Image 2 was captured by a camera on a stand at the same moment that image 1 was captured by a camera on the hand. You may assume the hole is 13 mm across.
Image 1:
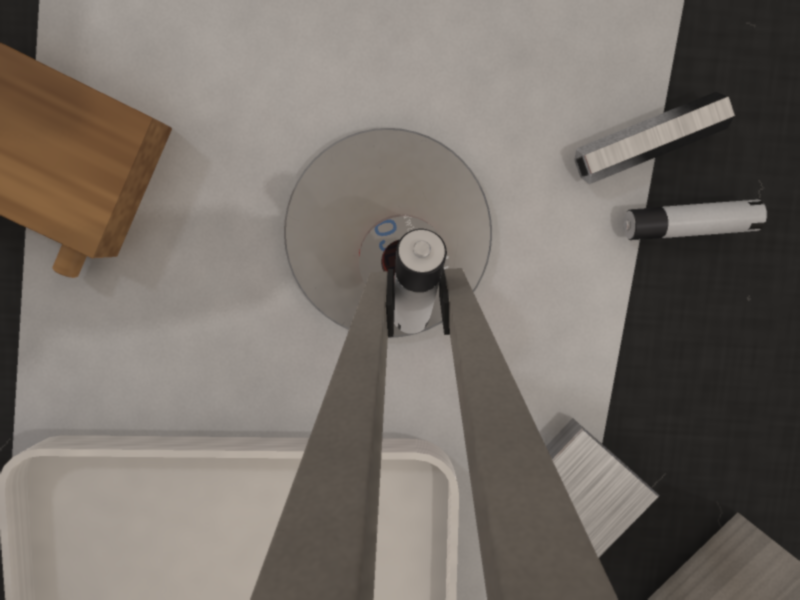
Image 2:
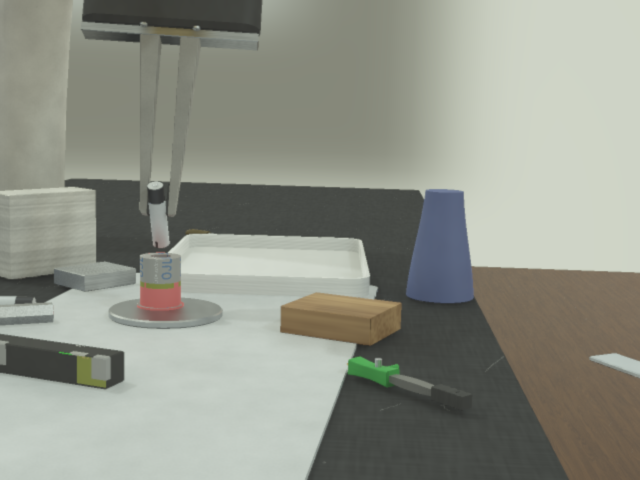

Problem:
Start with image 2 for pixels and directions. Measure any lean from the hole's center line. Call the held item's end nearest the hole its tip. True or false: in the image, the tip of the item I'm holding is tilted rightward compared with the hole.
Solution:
True
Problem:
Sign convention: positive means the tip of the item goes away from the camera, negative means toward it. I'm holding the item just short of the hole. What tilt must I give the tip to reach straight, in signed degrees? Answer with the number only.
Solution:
-25
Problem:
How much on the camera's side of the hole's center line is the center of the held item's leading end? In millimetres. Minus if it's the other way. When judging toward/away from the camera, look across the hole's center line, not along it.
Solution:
-15.1
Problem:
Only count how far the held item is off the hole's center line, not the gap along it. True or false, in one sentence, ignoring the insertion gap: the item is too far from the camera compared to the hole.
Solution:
True, it is too far from the camera.
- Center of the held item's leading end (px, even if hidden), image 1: (411, 316)
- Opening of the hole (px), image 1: (403, 261)
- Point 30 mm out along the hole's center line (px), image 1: (405, 266)
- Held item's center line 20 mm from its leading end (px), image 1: (415, 291)
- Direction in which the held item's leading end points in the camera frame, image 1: [-0.03, 0.32, 0.95]
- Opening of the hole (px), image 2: (160, 255)
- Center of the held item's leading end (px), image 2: (161, 243)
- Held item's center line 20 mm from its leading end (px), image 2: (158, 217)
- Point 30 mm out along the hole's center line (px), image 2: (160, 208)
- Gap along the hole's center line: 5.4 mm
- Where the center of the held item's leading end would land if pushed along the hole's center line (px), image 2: (161, 252)
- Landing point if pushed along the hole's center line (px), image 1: (410, 313)
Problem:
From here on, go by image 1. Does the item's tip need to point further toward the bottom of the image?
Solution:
No
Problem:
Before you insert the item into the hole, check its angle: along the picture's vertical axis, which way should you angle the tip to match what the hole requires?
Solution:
Up
